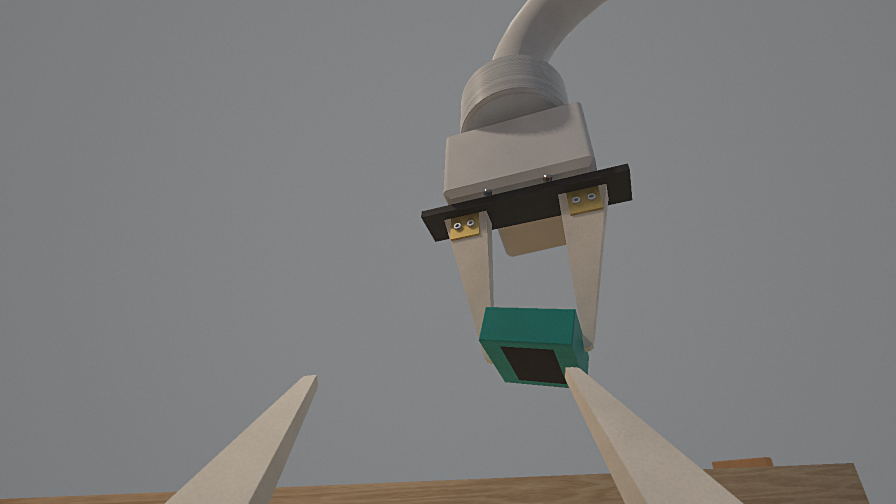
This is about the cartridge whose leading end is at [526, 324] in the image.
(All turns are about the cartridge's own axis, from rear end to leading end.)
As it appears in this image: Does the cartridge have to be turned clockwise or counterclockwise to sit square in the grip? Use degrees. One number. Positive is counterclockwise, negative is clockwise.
+12.2
